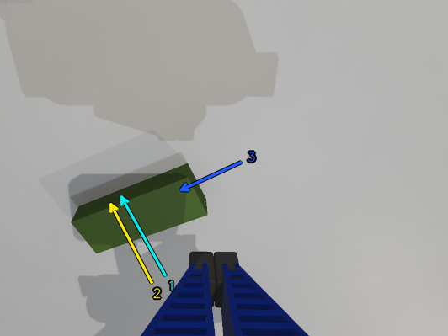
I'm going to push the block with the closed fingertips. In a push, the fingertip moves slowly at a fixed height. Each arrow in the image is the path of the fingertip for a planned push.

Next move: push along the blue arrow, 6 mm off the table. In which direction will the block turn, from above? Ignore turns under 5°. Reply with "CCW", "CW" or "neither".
neither
